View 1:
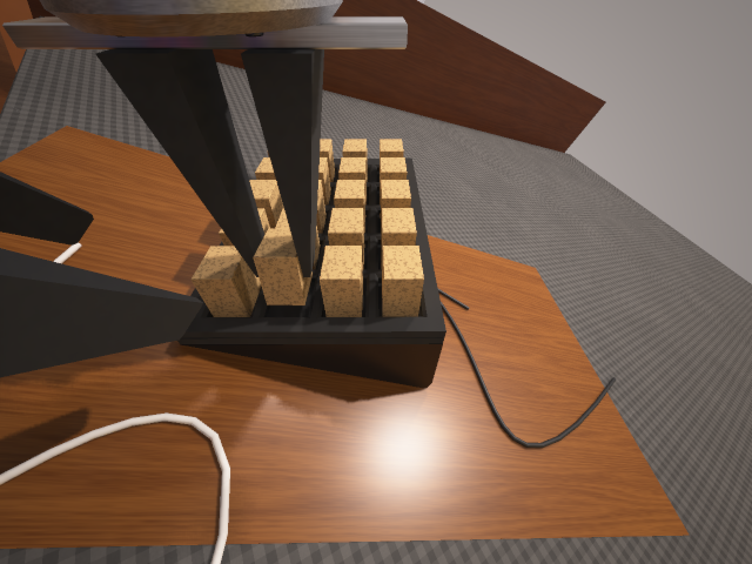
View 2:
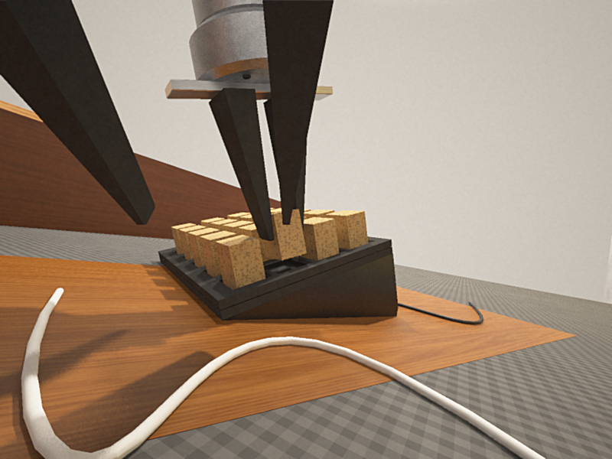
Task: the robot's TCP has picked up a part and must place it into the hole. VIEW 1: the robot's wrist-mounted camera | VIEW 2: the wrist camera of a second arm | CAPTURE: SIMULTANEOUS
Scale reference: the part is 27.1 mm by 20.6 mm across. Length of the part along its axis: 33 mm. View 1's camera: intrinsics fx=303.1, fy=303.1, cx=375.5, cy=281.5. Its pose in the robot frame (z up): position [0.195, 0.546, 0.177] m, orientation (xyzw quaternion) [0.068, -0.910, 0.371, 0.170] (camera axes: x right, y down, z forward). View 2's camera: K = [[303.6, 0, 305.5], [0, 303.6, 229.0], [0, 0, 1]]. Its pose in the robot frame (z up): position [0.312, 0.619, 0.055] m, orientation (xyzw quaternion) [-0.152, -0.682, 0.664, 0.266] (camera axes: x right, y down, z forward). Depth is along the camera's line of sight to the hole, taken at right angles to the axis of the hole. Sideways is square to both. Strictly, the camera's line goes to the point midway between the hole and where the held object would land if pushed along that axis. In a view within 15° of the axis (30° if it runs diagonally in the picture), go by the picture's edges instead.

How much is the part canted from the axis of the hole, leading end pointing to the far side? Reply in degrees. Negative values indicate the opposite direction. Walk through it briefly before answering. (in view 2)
If it were straight, the part would be seen about 75° from end-on
It's seen about 81° from end-on
Its rear end leans 81 - 75 = 6° to the far side, so its leading end points to the near side
Answer: -6
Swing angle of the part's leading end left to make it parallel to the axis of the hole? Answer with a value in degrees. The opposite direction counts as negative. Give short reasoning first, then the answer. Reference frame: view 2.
Leading end at (285,255)
30 mm back along its center line: (278,216)
If it were straight, that would be at (279,216)
The difference has a component of 0.9 px left
At about 1.37 px/mm, that's 0.9 / 1.37 = 0.7 mm
Its rear end leans asin(0.7 / 30) = 1° that way, so its leading end points right
Answer: 1
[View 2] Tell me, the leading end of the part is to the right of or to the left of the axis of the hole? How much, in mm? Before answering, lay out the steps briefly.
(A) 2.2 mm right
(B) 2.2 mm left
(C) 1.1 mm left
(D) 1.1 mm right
Leading end at (285,255), hole at (283,263)
Gap along the axis ≈ 5.9 mm
Pushed straight in, it lands at (286,263)
Its miss has a component of 3.0 px right
Scale that way ≈ 1.34 px/mm
Offset = 3.0 / 1.34 = 2.2 mm
Answer: A
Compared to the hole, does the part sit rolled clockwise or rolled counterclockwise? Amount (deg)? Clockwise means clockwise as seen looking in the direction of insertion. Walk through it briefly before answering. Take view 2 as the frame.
Across its leading end, its midline runs from (273,259) to (296,252)
Matched to the hole, that would run from (273,259) to (296,252)
So it's rolled about 0°
Answer: 0°
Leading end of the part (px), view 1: (291,289)
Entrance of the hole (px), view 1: (290,294)
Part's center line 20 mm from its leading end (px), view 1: (285,261)
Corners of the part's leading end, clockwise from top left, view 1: (279,274), (312,274), (304,305), (267,305)
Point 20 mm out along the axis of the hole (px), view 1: (283,269)
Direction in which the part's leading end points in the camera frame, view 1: [-0.02, 0.76, 0.65]
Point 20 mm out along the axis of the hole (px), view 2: (279,237)
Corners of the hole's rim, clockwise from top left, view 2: (259,264), (287,256), (309,262), (279,272)
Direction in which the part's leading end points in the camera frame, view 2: [0.17, 0.98, 0.09]
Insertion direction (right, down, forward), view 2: [0.14, 0.97, 0.18]
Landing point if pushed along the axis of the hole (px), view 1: (293,295)
